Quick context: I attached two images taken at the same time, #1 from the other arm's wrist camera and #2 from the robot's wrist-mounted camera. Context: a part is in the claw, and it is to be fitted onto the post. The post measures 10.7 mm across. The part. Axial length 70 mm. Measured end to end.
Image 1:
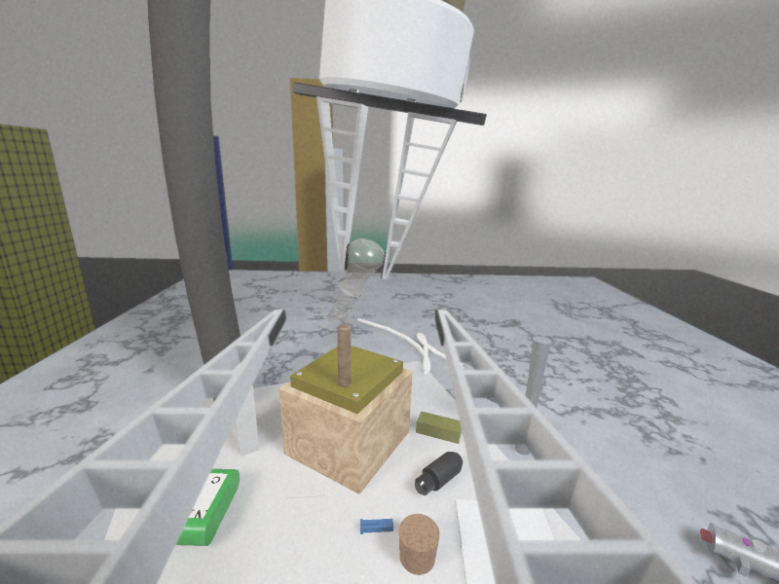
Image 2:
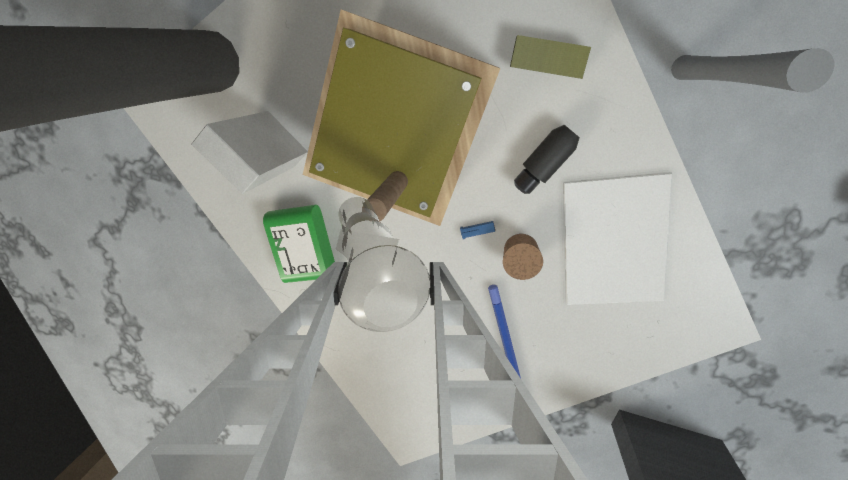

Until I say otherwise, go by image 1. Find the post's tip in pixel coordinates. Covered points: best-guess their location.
(344, 325)
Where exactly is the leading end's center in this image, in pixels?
(336, 320)
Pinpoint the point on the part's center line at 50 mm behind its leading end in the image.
(360, 267)
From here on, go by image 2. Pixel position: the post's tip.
(373, 211)
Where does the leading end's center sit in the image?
(356, 213)
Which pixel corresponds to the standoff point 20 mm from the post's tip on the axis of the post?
(360, 227)
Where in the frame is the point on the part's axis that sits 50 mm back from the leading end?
(378, 270)
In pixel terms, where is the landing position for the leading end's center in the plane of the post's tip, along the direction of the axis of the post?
(358, 210)
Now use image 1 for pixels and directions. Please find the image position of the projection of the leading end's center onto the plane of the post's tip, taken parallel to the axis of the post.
(336, 325)
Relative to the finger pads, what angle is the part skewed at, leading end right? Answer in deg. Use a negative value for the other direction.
-16
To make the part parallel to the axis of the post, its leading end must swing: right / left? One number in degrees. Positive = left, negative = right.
-21
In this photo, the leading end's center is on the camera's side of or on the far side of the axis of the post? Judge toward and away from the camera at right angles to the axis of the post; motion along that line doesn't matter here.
Far side
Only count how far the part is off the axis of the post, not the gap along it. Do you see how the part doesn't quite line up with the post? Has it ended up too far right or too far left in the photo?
It's ended up too far left.
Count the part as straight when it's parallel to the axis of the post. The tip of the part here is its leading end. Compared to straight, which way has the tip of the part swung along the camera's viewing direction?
Away from the camera
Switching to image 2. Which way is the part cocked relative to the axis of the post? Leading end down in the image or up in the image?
Up
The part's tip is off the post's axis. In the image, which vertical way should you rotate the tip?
Down
